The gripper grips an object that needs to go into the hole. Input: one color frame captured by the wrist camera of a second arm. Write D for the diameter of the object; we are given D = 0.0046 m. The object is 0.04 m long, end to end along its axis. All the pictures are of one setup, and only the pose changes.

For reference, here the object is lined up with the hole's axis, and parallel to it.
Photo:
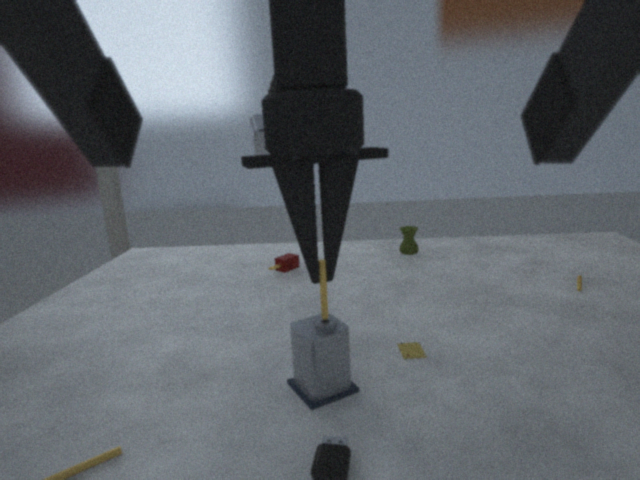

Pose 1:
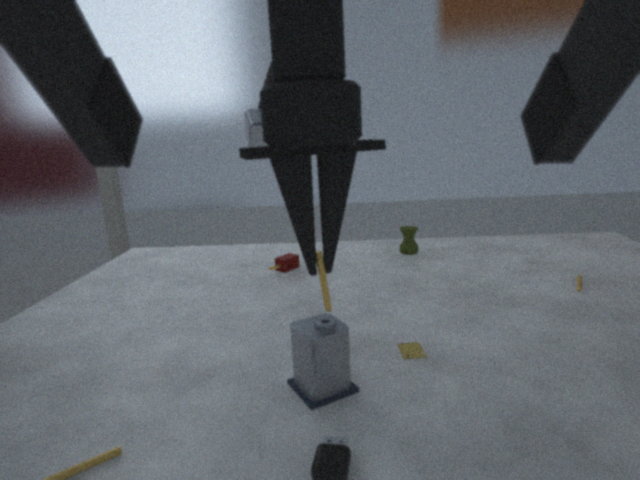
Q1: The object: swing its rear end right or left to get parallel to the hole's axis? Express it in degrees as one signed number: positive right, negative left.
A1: 7
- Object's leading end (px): [328, 311]

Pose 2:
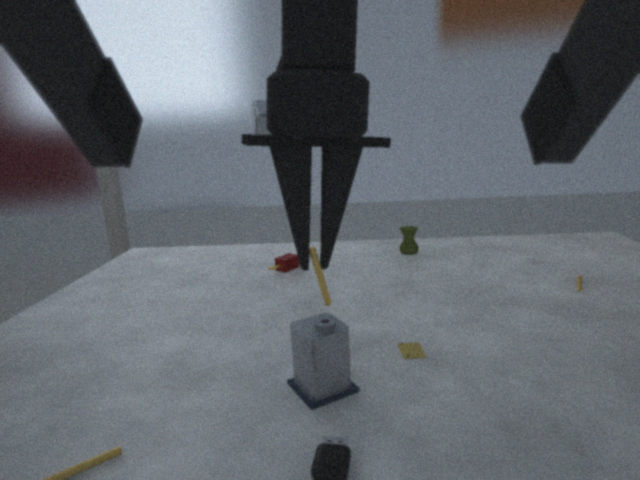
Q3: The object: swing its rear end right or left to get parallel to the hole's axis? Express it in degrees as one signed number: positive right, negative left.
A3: 12
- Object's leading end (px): [328, 305]

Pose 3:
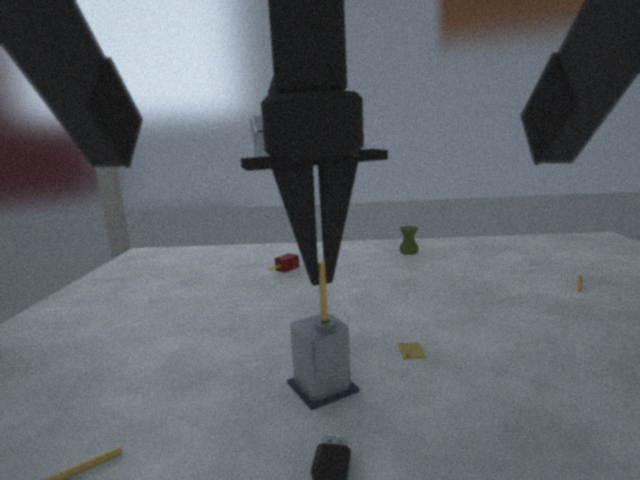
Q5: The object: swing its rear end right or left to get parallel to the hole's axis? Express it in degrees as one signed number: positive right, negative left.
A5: 0
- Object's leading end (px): [324, 321]

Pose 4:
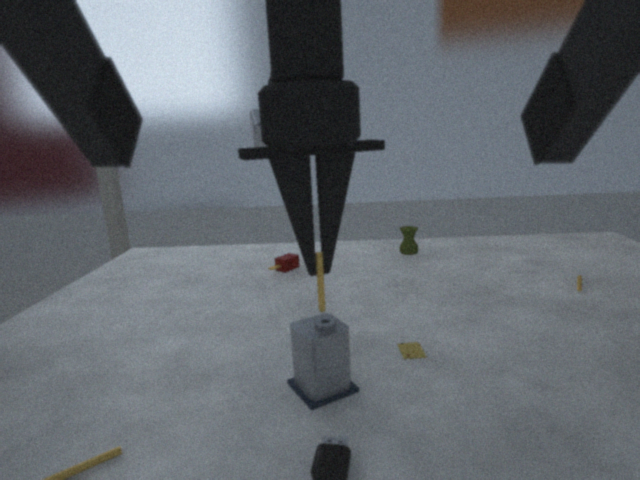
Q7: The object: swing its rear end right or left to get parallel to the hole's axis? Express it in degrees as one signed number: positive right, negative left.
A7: 0
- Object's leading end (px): [322, 312]

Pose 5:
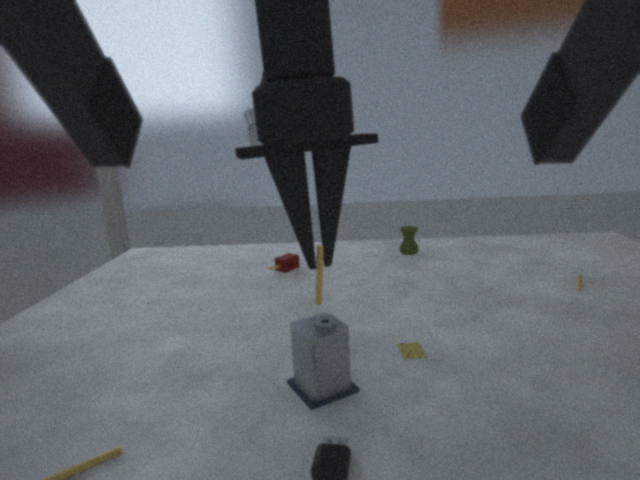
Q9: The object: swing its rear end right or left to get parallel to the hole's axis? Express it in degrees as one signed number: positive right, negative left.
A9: -5
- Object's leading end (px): [318, 304]

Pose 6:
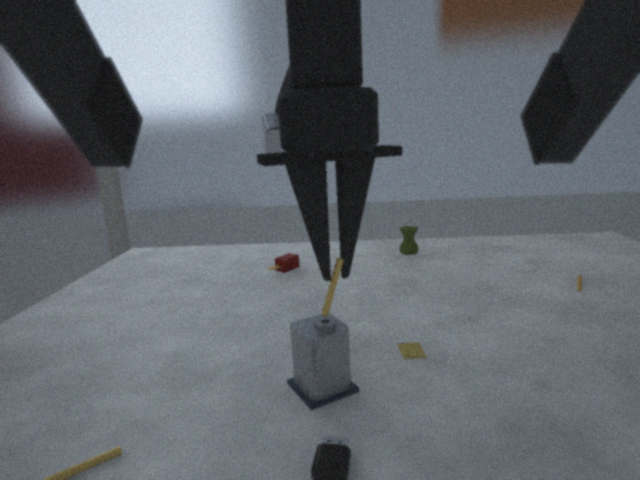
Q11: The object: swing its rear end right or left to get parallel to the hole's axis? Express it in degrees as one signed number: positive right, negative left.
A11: -18
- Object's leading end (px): [324, 316]
